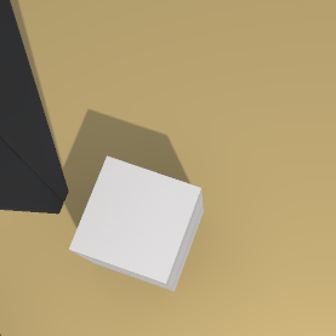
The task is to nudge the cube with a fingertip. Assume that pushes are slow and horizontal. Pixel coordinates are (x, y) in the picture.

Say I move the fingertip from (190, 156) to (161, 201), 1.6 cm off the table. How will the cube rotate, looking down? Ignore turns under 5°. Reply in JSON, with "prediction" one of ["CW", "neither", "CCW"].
{"prediction": "neither"}
